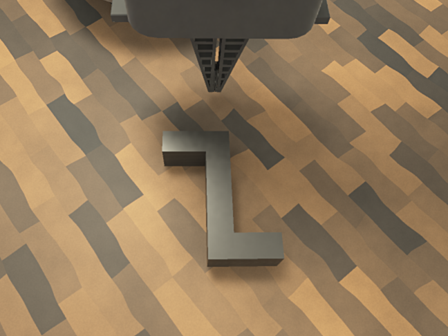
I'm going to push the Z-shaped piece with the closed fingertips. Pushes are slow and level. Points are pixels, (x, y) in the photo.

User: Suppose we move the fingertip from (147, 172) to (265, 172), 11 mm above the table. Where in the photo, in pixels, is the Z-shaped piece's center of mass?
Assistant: (218, 196)

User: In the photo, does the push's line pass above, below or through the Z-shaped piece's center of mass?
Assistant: Above it

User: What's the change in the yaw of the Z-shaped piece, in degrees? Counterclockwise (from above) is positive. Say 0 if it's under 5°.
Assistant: -45
